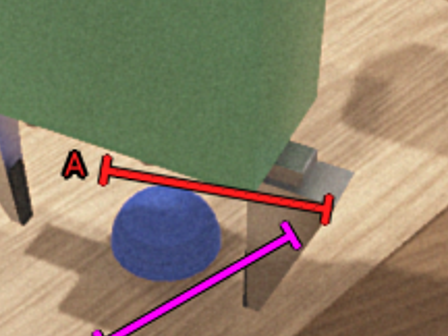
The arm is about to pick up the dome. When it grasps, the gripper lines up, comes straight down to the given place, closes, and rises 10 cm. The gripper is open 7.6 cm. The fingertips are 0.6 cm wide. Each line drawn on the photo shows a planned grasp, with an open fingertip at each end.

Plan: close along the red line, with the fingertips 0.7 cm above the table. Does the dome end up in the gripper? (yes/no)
no
